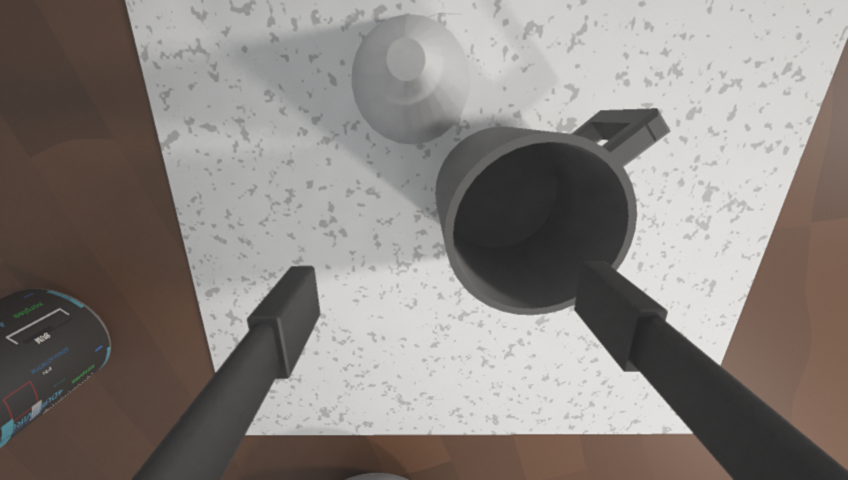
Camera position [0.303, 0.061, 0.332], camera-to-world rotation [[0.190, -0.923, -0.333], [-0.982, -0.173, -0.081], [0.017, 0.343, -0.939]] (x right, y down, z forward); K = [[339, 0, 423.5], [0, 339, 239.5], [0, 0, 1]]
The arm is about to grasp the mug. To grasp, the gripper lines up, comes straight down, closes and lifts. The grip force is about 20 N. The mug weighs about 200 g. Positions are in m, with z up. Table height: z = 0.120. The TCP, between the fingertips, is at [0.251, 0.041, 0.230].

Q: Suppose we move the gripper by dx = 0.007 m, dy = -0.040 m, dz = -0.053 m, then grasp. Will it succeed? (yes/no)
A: yes

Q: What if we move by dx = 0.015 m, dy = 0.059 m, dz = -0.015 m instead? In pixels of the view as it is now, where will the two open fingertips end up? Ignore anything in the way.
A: [164, 204] and [415, 201]

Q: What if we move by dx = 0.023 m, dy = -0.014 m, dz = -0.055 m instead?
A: [385, 196] and [570, 194]

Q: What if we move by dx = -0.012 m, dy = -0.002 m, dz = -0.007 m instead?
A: [327, 310] and [563, 305]

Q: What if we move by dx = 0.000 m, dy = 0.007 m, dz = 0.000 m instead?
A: [297, 287] and [557, 283]

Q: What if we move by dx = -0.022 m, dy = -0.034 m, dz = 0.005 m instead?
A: [404, 369] and [651, 364]

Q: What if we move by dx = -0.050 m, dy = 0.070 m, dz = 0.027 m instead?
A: [40, 447] and [339, 440]

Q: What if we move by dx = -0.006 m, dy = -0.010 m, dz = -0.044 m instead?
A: [363, 260] and [550, 257]

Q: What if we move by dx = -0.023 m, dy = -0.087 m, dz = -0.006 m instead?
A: [538, 369] and [756, 364]
